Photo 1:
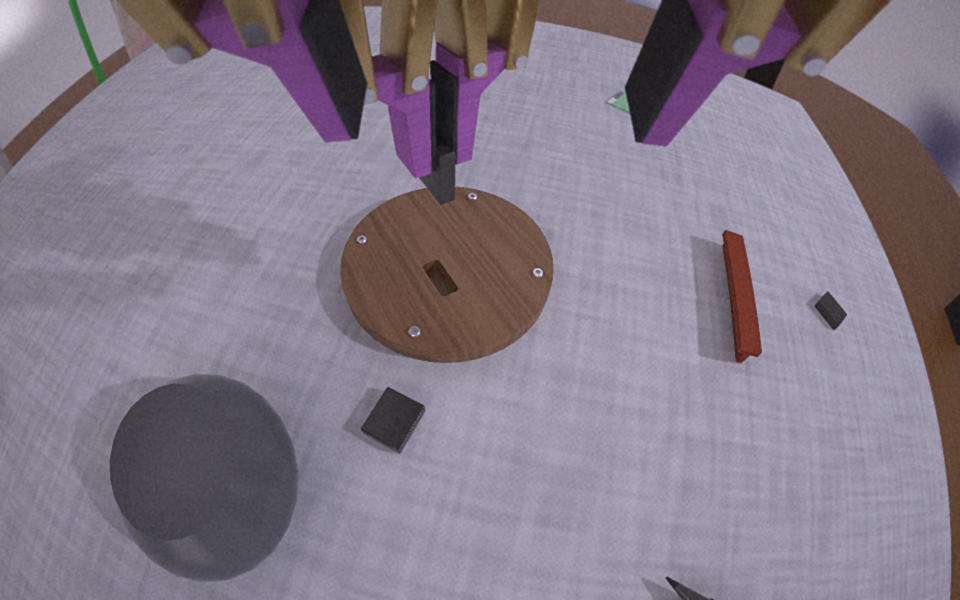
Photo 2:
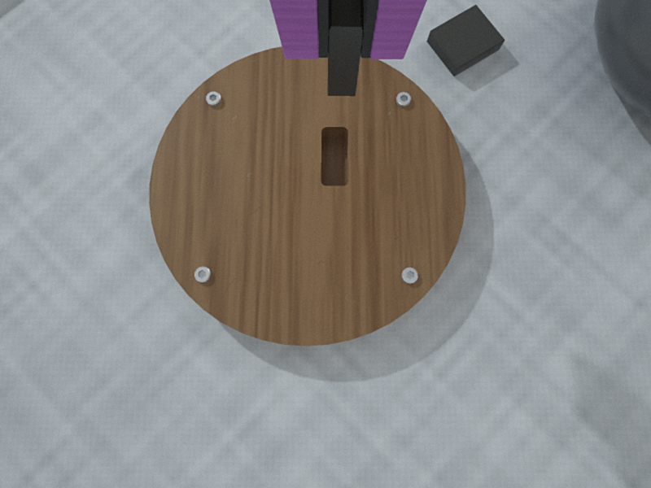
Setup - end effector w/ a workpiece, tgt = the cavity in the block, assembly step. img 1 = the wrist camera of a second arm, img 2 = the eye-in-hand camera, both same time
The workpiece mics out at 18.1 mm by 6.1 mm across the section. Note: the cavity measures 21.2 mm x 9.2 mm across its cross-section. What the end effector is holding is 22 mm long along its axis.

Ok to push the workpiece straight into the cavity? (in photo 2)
Yes. It's lined up and straight, so push it straight in.
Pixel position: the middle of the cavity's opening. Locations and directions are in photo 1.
(440, 277)
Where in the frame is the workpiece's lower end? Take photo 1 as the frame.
(436, 189)
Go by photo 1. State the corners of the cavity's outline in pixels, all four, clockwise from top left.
(421, 265), (438, 258), (459, 289), (442, 297)
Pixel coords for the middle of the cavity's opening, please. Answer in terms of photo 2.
(334, 156)
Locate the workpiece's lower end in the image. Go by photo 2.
(341, 60)
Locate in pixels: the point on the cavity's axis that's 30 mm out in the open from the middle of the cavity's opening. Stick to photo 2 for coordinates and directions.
(337, 112)
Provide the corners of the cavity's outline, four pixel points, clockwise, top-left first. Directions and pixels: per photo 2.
(321, 126), (348, 127), (348, 186), (321, 185)
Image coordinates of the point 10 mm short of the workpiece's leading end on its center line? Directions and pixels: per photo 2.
(343, 29)
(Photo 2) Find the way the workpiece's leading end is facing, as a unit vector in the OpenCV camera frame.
[0.00, 0.21, 0.98]
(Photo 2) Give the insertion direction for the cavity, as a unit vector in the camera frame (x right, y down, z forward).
[0.00, 0.21, 0.98]
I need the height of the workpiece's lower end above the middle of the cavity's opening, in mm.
54.3
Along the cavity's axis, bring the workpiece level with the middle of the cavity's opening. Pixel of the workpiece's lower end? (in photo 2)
(335, 157)
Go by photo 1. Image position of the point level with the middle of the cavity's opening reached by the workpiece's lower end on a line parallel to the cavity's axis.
(439, 277)
